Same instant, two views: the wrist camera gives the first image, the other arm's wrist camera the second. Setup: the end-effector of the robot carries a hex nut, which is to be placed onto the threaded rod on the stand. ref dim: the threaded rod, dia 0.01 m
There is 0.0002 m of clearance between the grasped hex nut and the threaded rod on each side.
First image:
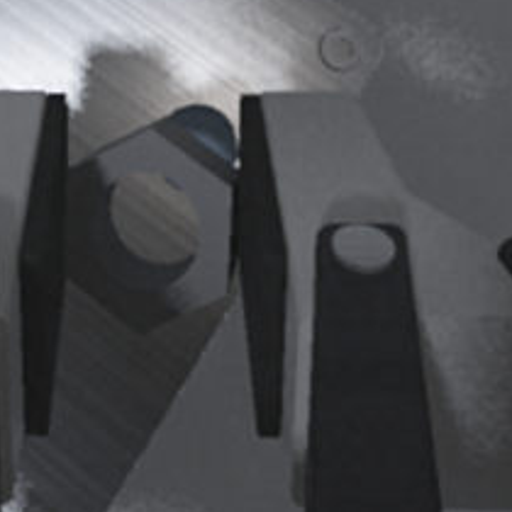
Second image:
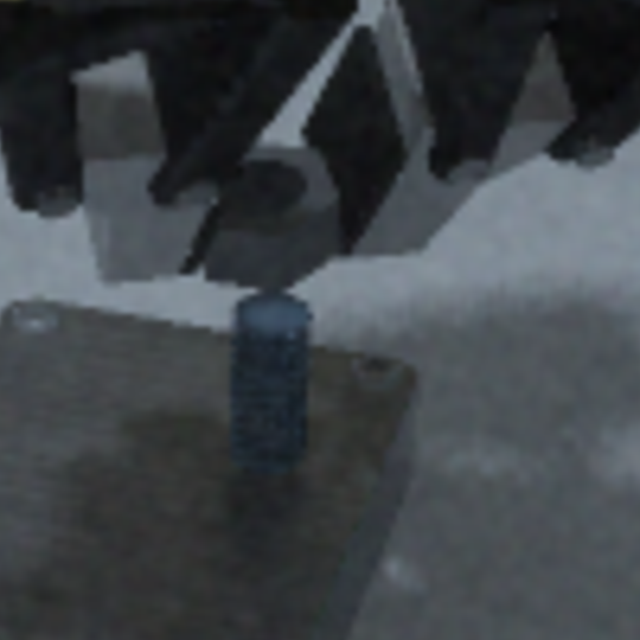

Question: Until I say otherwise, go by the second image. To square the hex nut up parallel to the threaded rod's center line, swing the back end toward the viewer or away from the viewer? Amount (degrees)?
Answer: 9° away

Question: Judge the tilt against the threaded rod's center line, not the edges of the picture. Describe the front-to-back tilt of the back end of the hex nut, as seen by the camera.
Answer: Leaning toward the camera

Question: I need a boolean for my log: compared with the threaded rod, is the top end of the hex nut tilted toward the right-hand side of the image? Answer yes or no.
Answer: no

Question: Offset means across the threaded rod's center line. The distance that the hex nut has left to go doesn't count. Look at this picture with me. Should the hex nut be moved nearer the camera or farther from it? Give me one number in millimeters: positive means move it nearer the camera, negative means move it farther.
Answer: -5.9 mm

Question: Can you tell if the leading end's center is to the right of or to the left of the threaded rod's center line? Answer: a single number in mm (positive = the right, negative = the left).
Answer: -1.2
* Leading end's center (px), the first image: (161, 208)
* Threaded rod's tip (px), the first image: (195, 149)
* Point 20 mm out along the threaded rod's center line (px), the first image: (189, 159)
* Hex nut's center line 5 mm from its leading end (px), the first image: (152, 221)
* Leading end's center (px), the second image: (264, 245)
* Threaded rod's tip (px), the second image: (272, 310)
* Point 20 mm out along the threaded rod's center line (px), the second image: (277, 164)
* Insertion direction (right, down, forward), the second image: [0.01, 0.81, 0.59]
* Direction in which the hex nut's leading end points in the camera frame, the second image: [0.09, 0.70, 0.71]
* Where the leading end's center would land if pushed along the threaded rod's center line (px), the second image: (260, 337)
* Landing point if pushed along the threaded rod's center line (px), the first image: (167, 197)
